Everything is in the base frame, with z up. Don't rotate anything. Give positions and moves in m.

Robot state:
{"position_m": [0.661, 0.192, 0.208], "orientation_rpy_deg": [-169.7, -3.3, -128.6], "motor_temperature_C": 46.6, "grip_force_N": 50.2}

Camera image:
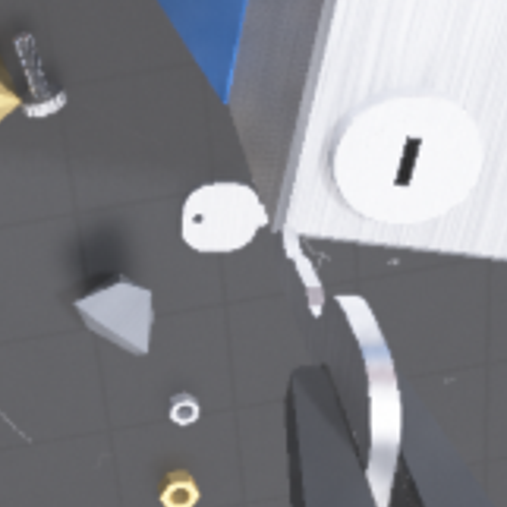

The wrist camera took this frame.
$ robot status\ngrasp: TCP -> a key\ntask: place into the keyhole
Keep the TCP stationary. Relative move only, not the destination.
[0.000, 0.000, 0.000]
